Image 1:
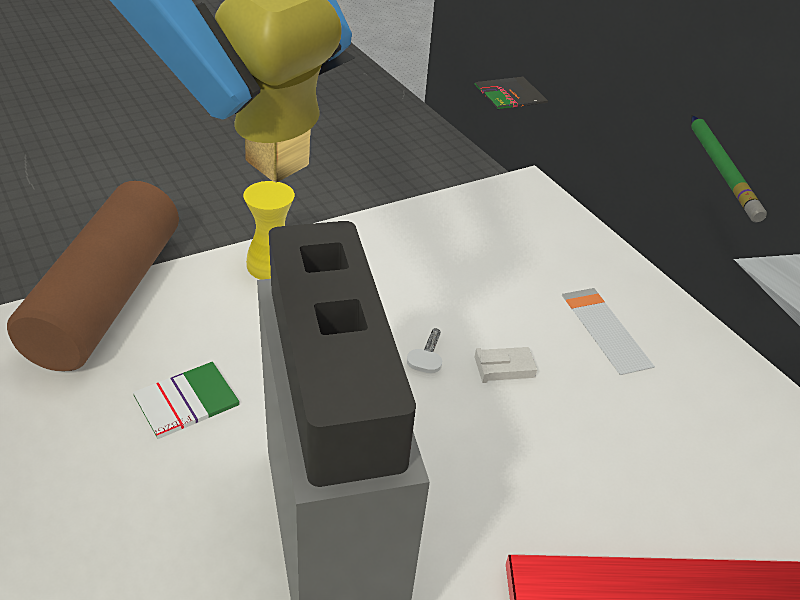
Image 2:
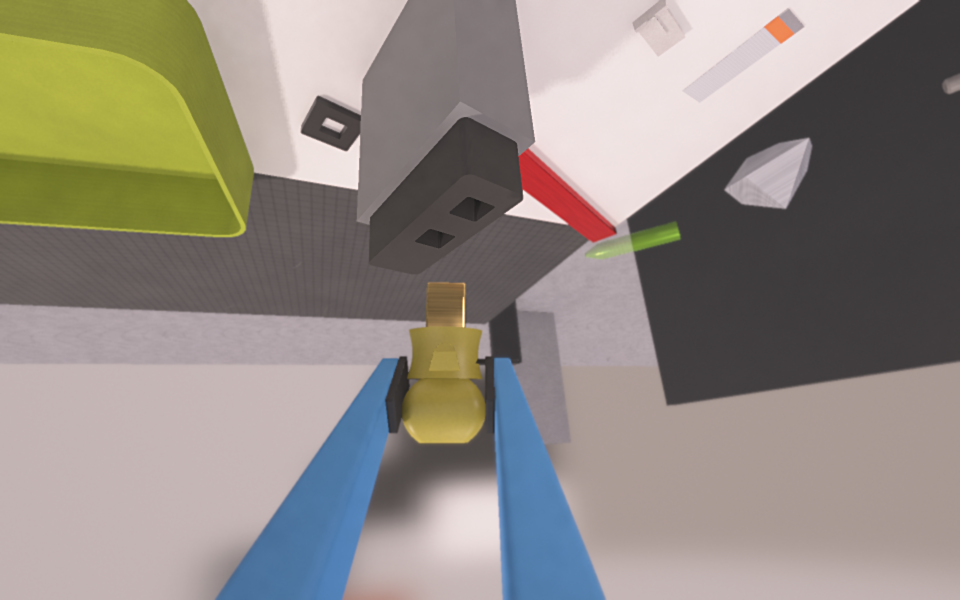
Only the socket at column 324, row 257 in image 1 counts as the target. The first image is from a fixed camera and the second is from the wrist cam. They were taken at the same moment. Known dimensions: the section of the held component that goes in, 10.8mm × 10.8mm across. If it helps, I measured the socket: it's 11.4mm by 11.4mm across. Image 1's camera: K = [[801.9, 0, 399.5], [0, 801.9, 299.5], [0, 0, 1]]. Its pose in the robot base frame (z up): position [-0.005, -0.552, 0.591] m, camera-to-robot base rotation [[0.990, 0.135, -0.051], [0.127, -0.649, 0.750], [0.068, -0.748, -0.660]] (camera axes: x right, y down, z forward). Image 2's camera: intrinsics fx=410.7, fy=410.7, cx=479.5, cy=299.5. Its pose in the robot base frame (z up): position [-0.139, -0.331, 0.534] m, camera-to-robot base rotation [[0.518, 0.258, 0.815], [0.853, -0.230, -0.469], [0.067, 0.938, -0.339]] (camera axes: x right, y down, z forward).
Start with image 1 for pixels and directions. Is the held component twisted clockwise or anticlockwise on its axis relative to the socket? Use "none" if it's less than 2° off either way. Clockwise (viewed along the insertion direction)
Anticlockwise
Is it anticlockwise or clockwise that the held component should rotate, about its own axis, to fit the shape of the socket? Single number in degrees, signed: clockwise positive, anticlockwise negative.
34
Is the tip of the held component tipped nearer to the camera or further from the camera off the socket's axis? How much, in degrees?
8° further
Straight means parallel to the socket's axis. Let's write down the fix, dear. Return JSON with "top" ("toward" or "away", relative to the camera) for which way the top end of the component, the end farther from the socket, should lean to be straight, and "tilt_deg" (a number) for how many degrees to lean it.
{"top": "away", "tilt_deg": 8}
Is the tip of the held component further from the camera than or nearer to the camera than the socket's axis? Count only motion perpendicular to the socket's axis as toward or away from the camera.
Nearer
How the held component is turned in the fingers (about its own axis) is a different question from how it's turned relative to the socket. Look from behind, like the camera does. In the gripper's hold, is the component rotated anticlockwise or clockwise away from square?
It's rotated clockwise by 4 degrees.
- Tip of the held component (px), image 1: (277, 162)
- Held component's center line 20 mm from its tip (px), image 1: (277, 89)
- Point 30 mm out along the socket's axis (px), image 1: (324, 157)
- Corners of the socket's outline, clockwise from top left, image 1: (299, 246), (341, 242), (349, 268), (305, 273)
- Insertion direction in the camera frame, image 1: [-0.07, 0.75, 0.66]
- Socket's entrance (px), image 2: (471, 209)
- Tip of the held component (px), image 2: (446, 287)
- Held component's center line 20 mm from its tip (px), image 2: (445, 356)
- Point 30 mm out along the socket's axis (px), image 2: (477, 294)
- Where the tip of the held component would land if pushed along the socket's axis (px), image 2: (443, 199)
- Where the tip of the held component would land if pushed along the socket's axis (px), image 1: (281, 261)
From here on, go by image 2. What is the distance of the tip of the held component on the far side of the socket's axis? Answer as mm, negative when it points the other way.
-6.5
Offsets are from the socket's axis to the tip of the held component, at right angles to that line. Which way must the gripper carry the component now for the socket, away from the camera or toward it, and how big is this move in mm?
Away from the camera, 6.5 mm.
